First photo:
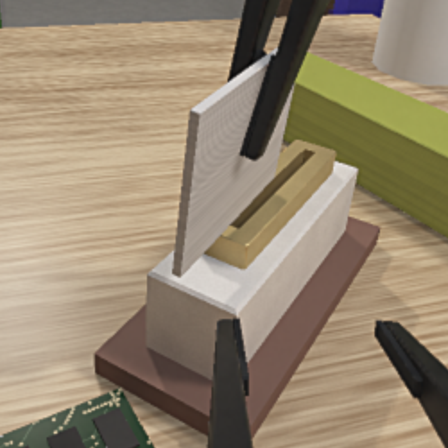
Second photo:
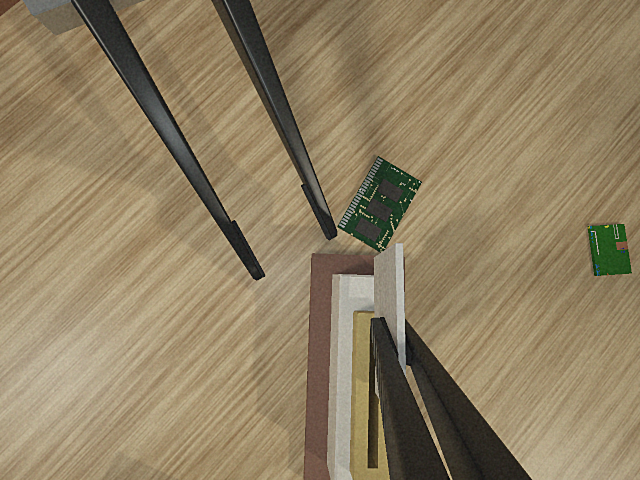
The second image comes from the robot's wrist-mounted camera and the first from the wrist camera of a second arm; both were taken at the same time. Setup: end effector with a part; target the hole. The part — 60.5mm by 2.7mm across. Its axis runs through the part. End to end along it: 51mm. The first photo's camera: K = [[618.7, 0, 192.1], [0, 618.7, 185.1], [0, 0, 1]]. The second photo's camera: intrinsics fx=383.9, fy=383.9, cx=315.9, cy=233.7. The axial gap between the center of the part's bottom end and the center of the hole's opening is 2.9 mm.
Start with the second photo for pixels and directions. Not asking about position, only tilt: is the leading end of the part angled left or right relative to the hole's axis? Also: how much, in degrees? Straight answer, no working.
5.0 degrees right
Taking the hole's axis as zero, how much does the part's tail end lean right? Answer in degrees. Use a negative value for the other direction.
-5.0
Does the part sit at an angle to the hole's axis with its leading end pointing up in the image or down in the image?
down
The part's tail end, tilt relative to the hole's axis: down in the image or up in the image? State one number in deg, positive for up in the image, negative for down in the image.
2.7
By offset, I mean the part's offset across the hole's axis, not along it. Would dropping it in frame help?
Yes
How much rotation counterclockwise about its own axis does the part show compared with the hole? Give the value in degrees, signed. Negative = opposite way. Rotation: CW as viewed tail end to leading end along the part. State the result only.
1.1
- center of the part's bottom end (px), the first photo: [228, 220]
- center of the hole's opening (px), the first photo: [275, 184]
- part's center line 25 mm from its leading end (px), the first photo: [240, 152]
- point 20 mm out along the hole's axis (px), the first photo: [282, 132]
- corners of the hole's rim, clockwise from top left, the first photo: [225, 223], [304, 148], [316, 152], [238, 228]
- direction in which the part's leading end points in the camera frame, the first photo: [-0.10, 0.81, 0.59]
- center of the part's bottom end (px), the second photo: [377, 323]
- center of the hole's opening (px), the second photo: [373, 395]
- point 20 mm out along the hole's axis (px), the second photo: [385, 410]
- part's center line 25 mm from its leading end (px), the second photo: [387, 327]
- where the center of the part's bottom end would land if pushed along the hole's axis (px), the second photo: [375, 322]
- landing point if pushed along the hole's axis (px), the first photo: [228, 228]
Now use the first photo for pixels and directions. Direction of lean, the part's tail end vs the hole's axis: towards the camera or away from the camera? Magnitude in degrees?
4.4 degrees towards
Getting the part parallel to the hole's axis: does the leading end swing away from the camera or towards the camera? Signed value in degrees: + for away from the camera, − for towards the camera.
-4.4
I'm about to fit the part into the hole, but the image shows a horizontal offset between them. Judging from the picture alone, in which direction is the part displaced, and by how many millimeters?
Left, 13.6 mm.
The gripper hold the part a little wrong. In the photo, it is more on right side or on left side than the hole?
Left side
